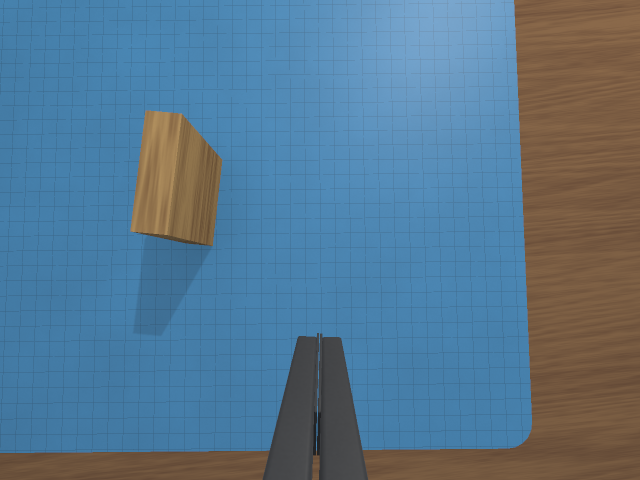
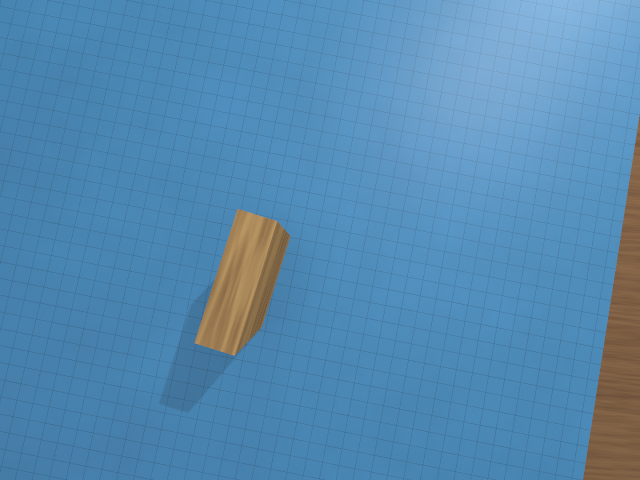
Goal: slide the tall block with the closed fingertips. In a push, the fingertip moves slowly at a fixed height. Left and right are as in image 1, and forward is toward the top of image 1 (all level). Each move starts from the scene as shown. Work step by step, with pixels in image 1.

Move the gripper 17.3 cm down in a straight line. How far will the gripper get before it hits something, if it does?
Path of the gripper's tip: (319, 353) to (320, 305)
Height above the table: 17.1 cm to -0.2 cm
After 16.9 cm, a finger hits the table at (320, 314).
Answer: About 16.9 cm

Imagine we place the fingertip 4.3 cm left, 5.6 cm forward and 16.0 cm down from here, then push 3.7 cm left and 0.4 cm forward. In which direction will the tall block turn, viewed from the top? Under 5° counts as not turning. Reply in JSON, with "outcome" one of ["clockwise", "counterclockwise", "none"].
Center of mass: (184, 189)
Path: (252, 218) to (194, 213)
Looking along the push, its line passes 1.0 cm left of the center of mass.
Pushing on the left turns it clockwise.
Answer: {"outcome": "clockwise"}

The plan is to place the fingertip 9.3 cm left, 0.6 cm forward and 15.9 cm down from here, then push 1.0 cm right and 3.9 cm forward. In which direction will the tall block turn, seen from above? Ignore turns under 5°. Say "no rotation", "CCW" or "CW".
Center of mass: (184, 189)
Path: (171, 298) to (189, 236)
The line of the push goes through the center of mass.
That leaves almost no lever to turn it.
Answer: no rotation
